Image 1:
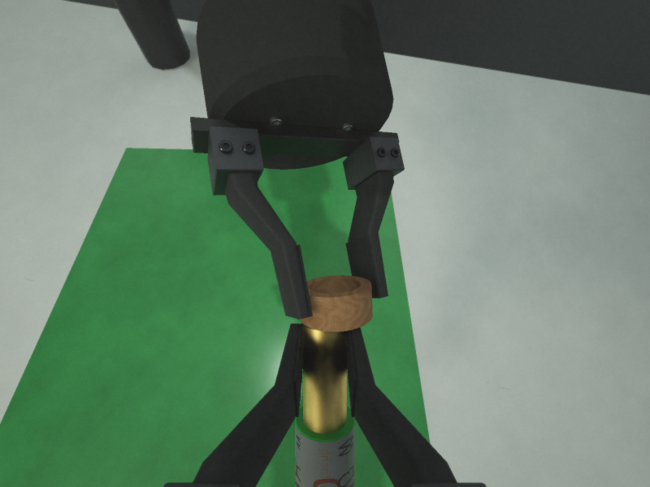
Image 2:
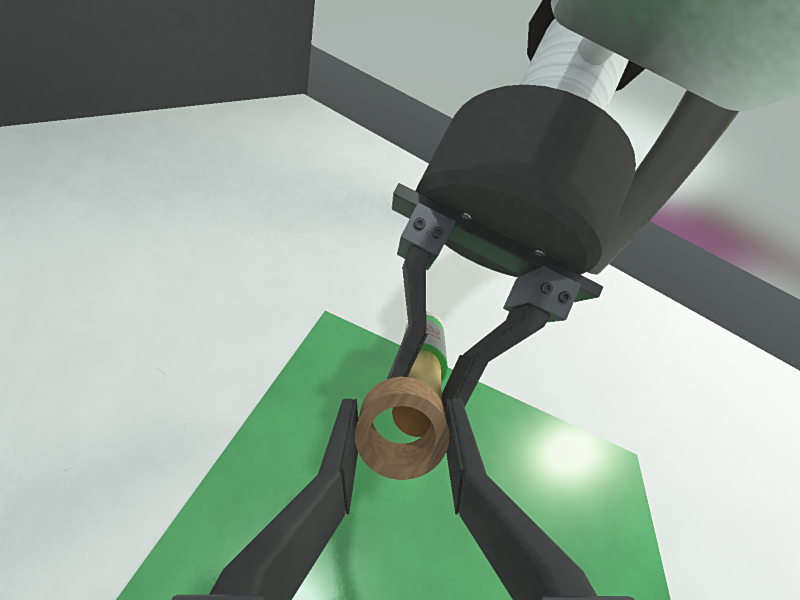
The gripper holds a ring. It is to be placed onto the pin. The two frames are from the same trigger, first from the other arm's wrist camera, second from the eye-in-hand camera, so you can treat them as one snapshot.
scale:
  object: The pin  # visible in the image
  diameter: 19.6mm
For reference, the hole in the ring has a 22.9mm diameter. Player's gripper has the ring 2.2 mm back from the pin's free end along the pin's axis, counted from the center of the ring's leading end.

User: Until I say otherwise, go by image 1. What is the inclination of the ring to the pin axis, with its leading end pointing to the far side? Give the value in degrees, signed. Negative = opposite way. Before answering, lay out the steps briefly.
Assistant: If it were straight, the ring would be seen about 72° from end-on
It's seen about 67° from end-on
Its rear end leans 72 - 67 = 5° to the near side, so its leading end points to the far side
Final answer: 5

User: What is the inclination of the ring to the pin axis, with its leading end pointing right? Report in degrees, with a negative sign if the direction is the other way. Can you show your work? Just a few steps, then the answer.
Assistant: Leading end at [336, 315]
10 mm back along its center line: [335, 294]
If it were straight, that would be at [336, 293]
The difference has a component of 1.5 px left
At about 2.26 px/mm, that's 1.5 / 2.26 = 0.7 mm
Its rear end leans asin(0.7 / 10) = 4° that way, so its leading end points right
Final answer: 4

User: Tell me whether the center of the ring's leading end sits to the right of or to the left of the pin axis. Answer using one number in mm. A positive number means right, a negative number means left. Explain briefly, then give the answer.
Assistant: Leading end at [336, 315], pin at [325, 322]
Gap along the axis ≈ 2.2 mm
Pushed straight on, it lands at [336, 320]
Its miss has a component of 11.7 px right
Scale that way ≈ 2.25 px/mm
Offset = 11.7 / 2.25 = 5.2 mm
Final answer: 5.2

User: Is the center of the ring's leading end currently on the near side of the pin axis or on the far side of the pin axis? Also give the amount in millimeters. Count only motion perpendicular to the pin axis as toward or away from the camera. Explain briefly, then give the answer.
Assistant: Image 1: leading end at [336, 315], pin at [325, 322]
Image 2: leading end at [402, 416], pin at [417, 414]
Let g be the gap along the axis, d the offset away from image 1's camera, and s the offset to the right in image 1
s ≈ 5.2 mm
In image 1 it looks 2.8 mm out along the axis: 0.94 g + 0.34 d - 0.01 s = 2.8
In image 2 it looks 1.2 mm out along the axis: 0.52 g + 0.78 d - 0.34 s = 1.2
Solving: g = 2.2 mm, d = 2.3 mm
Final answer: Far side, 2.3 mm

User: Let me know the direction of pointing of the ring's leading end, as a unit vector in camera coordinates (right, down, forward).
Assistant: [0.07, 0.99, 0.14]

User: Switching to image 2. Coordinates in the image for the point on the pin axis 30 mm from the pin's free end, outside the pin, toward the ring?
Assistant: [412, 469]

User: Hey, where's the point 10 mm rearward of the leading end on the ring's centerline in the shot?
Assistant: [402, 430]

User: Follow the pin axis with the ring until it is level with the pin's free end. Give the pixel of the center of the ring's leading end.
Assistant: [402, 412]
